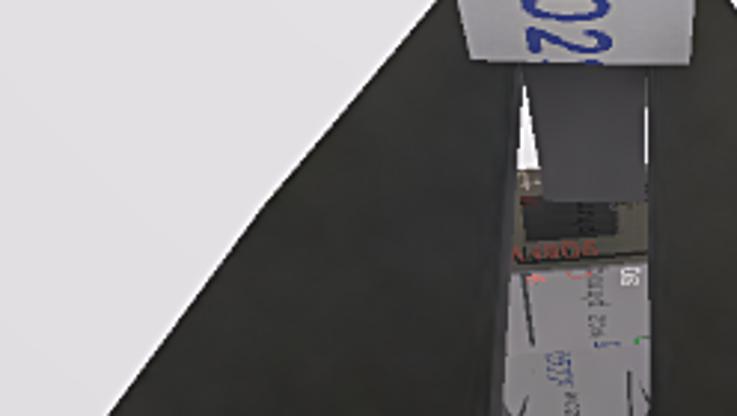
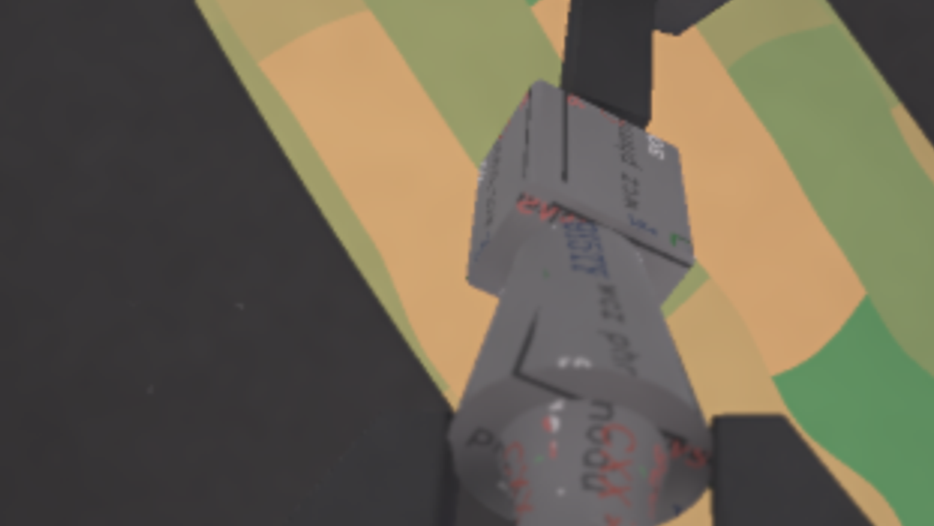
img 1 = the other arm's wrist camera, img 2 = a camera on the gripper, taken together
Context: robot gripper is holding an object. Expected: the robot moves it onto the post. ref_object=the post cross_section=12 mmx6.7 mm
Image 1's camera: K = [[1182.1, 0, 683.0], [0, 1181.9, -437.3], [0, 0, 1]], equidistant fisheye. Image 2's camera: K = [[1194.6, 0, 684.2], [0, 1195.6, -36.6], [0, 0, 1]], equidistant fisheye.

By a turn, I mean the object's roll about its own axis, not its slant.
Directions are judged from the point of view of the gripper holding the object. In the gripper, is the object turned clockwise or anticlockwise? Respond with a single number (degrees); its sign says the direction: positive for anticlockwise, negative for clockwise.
-31
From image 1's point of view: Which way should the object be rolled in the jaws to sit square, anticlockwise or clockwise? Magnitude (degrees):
Clockwise, 31°
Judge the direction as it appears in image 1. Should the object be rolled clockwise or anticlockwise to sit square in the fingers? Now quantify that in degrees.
Clockwise, 31°
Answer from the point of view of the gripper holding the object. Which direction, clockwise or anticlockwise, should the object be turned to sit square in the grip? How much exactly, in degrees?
Anticlockwise, 31°
